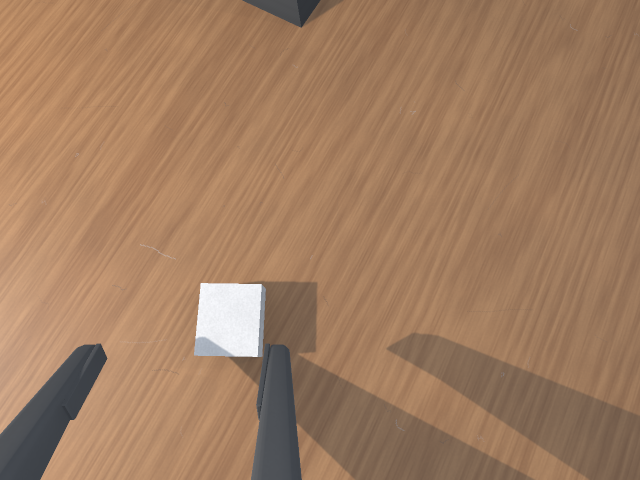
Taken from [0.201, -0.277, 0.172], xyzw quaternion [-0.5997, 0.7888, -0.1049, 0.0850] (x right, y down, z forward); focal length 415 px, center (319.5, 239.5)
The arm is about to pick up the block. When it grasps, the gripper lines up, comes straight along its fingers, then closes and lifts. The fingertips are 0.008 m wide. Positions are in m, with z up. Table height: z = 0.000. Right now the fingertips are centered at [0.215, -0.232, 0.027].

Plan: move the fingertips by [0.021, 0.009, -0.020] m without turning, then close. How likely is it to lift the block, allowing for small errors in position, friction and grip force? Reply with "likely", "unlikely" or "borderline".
unlikely

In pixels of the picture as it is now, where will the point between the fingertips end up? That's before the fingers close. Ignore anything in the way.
[169, 303]

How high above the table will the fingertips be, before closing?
0.007 m

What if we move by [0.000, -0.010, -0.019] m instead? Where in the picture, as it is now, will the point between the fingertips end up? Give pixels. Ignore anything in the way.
[226, 344]
